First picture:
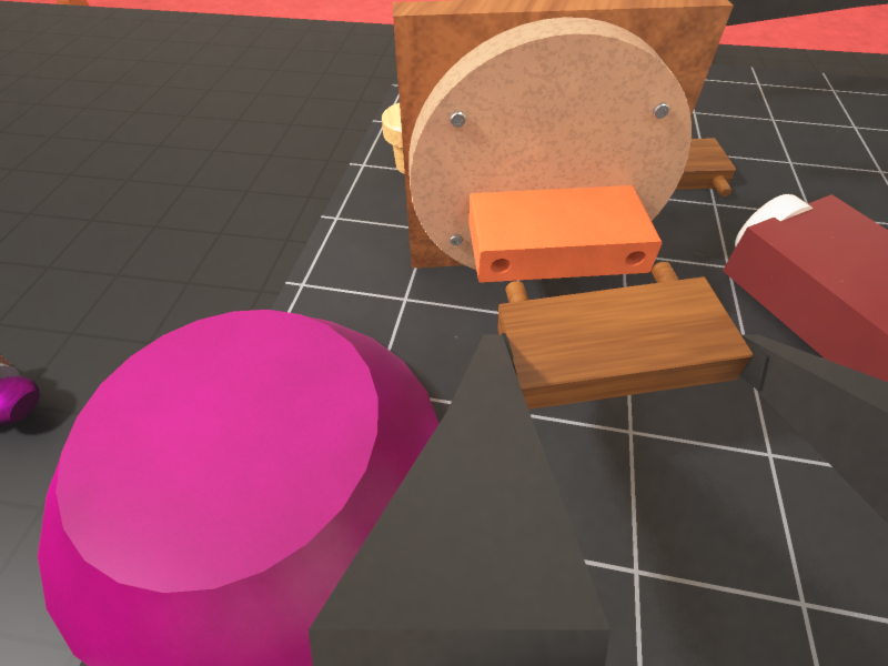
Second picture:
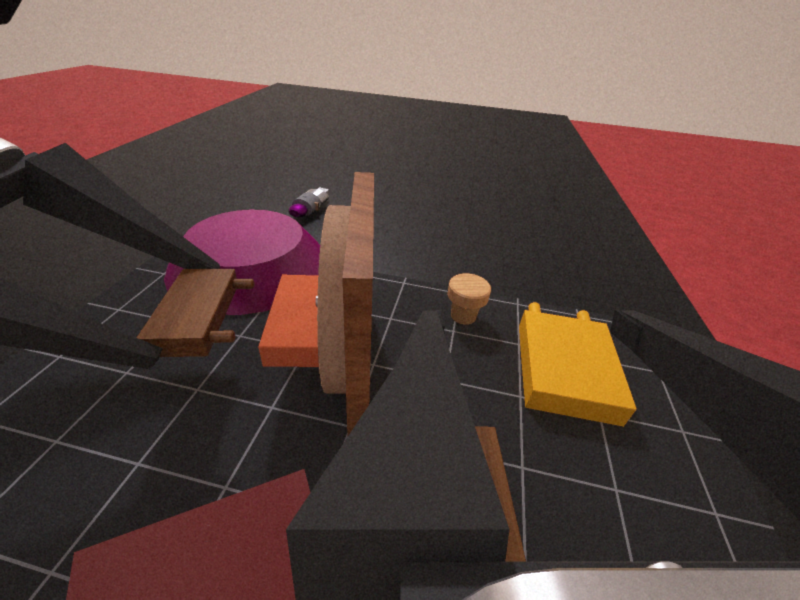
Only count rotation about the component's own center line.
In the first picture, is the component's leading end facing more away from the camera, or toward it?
Away
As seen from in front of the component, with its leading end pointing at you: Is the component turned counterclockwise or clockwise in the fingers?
Clockwise
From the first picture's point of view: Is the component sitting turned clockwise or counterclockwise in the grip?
Counterclockwise
